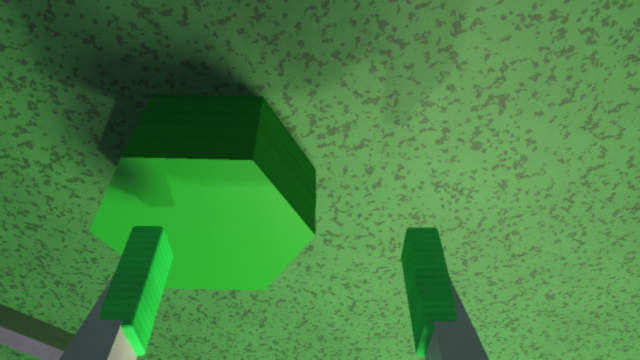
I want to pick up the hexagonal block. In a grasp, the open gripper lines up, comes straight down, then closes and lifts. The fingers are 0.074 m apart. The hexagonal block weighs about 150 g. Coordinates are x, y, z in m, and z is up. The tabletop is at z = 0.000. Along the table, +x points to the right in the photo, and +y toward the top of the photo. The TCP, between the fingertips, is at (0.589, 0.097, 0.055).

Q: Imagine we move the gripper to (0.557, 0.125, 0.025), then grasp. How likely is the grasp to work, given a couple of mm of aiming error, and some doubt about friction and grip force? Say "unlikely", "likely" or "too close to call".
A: unlikely

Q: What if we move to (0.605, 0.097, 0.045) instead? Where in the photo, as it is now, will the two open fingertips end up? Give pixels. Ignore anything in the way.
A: (223, 218) and (446, 219)

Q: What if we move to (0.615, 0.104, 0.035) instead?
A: (254, 183) and (473, 184)

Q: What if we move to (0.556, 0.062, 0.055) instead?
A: (99, 303) and (301, 304)

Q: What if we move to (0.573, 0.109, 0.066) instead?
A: (93, 246) and (356, 247)

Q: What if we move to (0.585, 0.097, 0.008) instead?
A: (186, 148) and (376, 149)

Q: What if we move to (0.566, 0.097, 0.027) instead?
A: (123, 181) and (328, 182)

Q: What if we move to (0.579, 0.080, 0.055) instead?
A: (150, 274) and (367, 275)

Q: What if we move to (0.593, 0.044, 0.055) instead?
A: (207, 329) and (395, 330)
